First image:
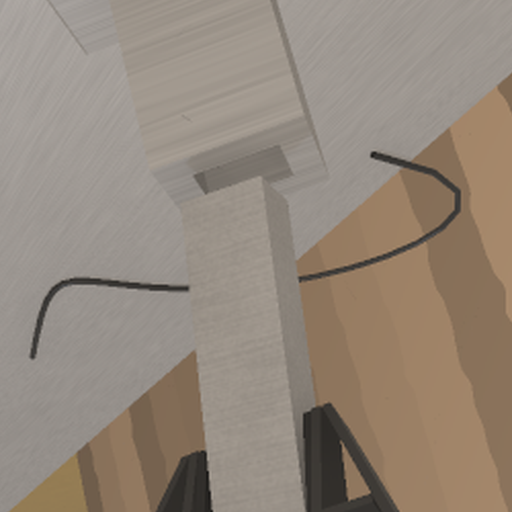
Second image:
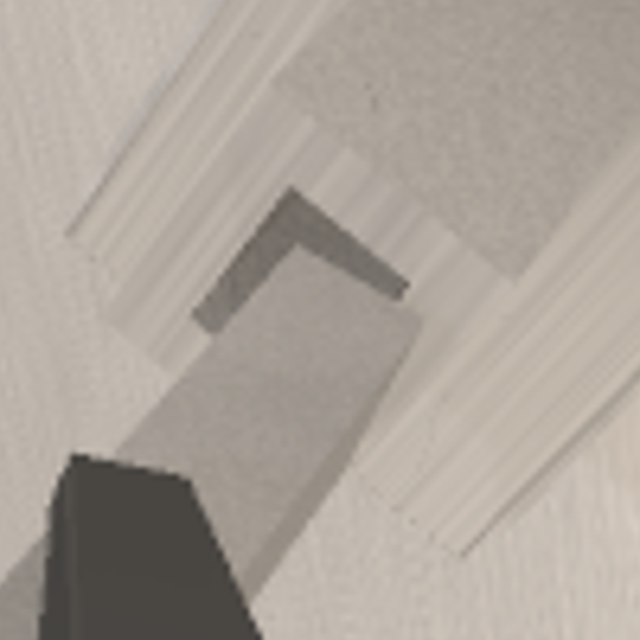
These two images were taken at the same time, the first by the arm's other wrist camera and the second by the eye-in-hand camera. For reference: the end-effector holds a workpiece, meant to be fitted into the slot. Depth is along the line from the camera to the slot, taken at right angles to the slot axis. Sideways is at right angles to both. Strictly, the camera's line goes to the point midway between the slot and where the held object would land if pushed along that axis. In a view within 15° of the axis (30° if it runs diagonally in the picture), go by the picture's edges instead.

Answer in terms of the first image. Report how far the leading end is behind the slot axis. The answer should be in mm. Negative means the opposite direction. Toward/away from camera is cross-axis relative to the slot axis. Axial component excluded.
-3.8

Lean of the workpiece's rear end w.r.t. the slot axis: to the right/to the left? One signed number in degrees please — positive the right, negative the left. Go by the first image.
-7

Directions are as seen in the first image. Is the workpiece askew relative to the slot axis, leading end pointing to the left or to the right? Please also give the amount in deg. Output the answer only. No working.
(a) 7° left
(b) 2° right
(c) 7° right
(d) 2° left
c

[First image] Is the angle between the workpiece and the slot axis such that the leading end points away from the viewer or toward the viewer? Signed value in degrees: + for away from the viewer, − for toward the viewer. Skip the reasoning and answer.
-1

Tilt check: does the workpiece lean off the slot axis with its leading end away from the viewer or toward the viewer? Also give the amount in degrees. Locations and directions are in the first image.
toward, 1°

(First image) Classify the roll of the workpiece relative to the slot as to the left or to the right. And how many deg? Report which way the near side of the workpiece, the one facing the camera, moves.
left, 11°
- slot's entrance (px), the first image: (244, 175)
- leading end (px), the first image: (234, 202)
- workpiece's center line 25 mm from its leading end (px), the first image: (251, 338)
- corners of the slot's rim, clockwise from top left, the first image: (192, 175), (279, 144), (294, 175), (212, 204)
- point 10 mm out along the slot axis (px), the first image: (257, 224)
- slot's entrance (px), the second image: (297, 301)
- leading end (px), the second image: (319, 362)
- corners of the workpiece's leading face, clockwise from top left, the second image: (296, 243), (427, 318), (342, 475), (217, 403)
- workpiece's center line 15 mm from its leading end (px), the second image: (248, 452)
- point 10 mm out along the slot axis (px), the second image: (242, 366)
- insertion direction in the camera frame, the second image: [0.45, -0.54, 0.72]
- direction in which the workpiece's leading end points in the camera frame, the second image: [0.38, -0.47, 0.80]
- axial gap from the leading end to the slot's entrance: 6.7 mm
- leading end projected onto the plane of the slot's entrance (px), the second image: (354, 318)
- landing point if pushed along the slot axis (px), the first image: (225, 168)

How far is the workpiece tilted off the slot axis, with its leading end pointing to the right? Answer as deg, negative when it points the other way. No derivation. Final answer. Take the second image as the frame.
0
